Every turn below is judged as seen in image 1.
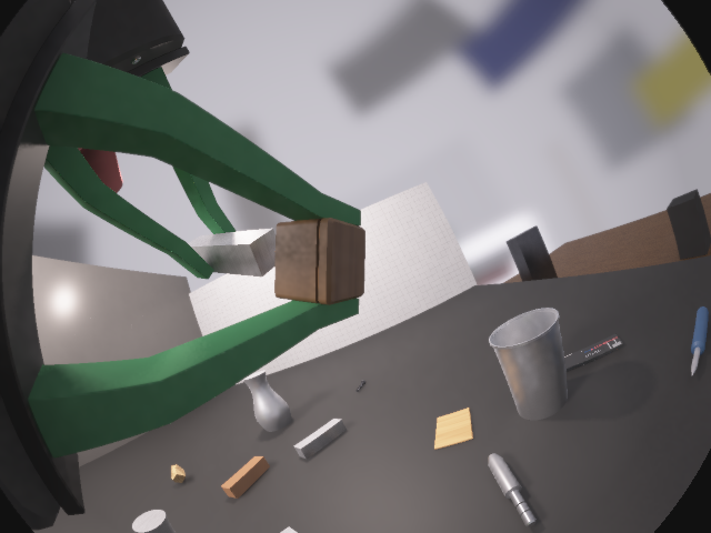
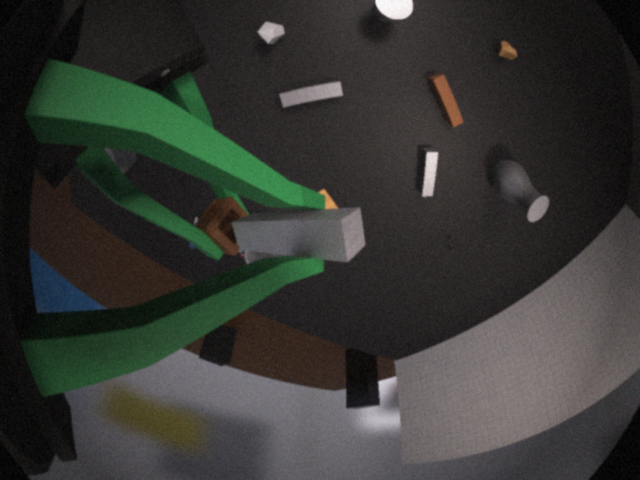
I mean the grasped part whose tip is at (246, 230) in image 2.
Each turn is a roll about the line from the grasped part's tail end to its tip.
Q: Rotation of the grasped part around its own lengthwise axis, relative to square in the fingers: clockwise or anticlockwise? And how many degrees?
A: 21.4° clockwise
